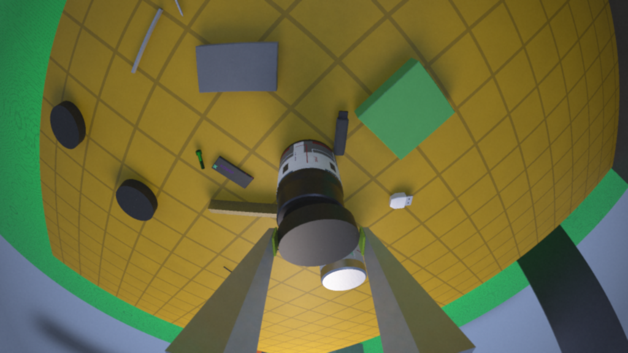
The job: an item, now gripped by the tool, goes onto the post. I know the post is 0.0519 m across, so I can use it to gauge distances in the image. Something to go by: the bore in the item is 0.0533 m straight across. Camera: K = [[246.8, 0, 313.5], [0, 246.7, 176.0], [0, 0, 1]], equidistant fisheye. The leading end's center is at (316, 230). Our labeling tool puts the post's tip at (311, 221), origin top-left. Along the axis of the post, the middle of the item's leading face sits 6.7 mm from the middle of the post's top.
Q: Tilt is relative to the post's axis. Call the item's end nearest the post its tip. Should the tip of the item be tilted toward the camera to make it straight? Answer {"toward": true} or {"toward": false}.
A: {"toward": false}
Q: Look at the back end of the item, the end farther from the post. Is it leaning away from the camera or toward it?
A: Away
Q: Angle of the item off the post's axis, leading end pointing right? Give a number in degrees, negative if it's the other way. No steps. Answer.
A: -5.3
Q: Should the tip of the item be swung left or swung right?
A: It should be swung right.
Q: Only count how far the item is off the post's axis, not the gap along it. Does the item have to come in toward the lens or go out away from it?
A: in
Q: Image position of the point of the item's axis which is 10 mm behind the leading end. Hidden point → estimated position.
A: (319, 241)
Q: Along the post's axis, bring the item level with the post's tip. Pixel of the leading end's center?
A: (316, 223)
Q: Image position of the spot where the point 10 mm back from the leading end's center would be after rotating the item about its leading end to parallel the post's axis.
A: (317, 241)
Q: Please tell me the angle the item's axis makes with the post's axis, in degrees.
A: 6.7
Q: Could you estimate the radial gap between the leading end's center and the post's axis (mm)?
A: 4
